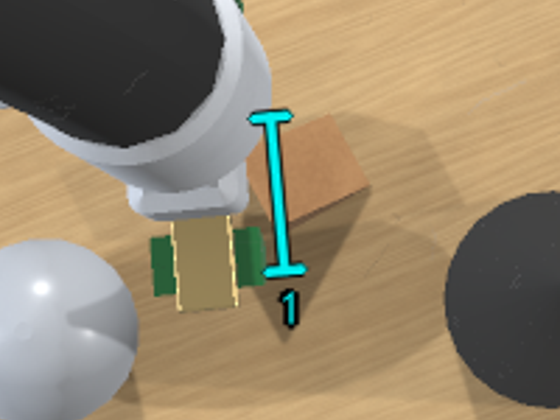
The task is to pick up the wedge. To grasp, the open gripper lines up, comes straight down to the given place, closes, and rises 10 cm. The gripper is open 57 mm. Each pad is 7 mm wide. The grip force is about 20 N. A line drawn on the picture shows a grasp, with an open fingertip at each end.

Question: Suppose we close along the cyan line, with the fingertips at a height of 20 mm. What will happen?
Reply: It's held firmly, and lifts cleanly.
